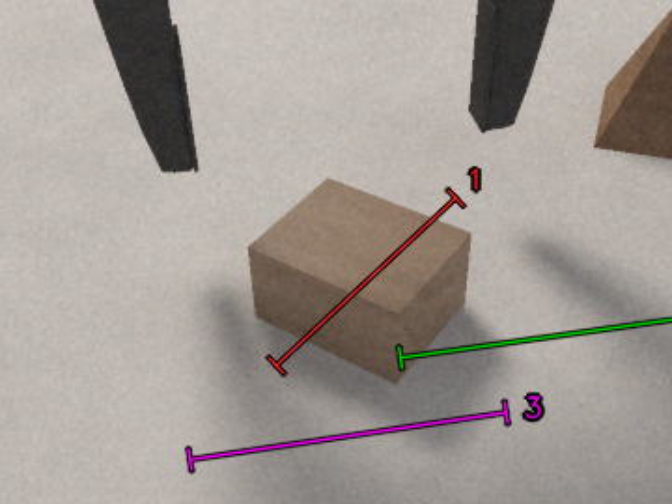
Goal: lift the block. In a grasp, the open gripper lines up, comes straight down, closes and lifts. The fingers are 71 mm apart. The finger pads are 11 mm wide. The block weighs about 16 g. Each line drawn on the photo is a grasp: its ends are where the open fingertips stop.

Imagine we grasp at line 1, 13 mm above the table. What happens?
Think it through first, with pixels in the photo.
Open fingertips: (276, 365) and (455, 198)
Way in: clear.
The fingers overlap it by 8 mm from their tips.
Width at the pads: 31 mm
Once gripped, the pads press on it head-on.
Weight: about 16 g
Center of mass: (360, 276), 4 mm horizontally from the middle of where it's gripped
The pads can hold that.
Answer: It's held firmly, and lifts cleanly.
